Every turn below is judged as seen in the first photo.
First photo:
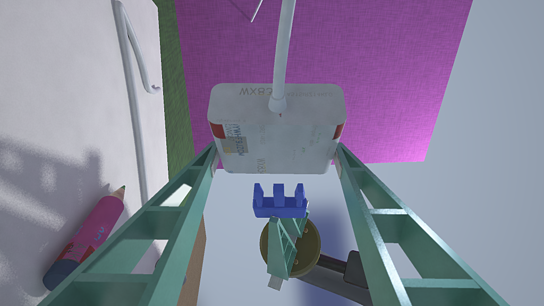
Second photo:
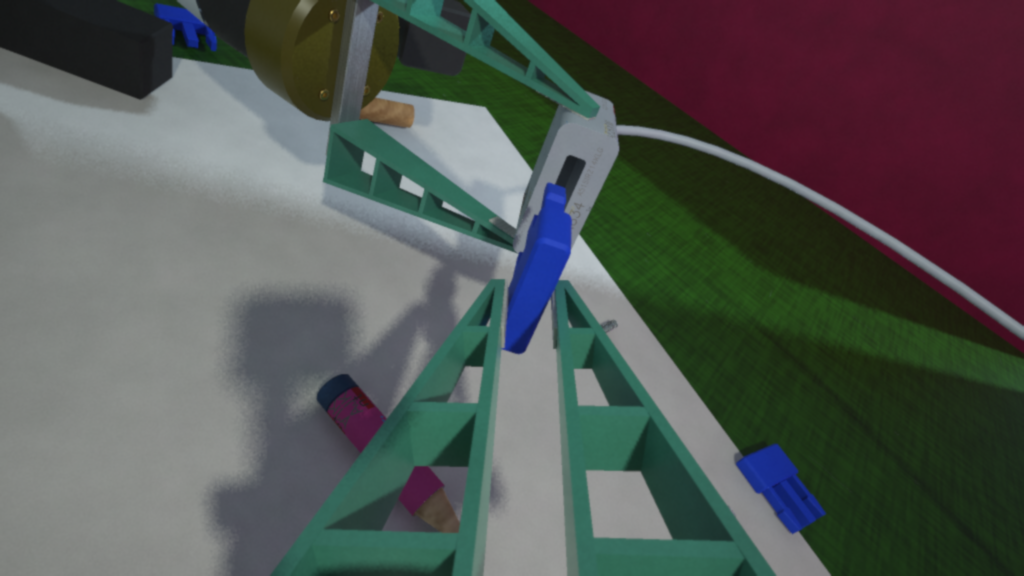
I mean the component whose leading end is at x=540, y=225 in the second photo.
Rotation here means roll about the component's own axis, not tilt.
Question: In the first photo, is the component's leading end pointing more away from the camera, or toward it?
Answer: toward
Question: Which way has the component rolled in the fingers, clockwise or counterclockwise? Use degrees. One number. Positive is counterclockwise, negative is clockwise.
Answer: 19
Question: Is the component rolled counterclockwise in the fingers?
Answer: yes
